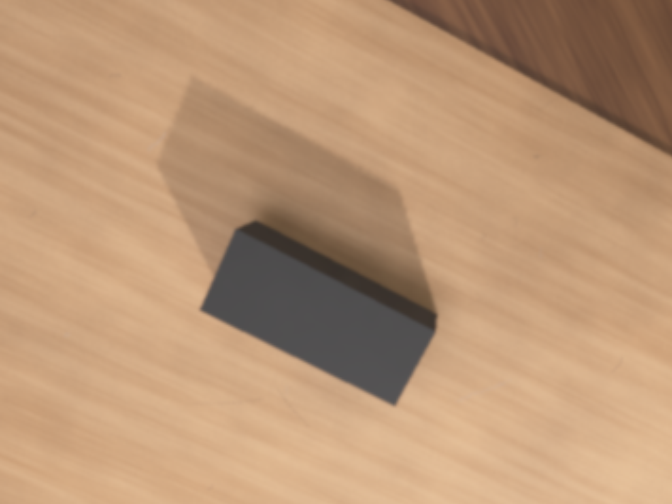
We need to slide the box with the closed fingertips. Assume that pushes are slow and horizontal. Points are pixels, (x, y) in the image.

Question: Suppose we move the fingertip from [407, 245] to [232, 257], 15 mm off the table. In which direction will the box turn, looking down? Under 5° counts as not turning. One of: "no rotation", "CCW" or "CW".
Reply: CCW
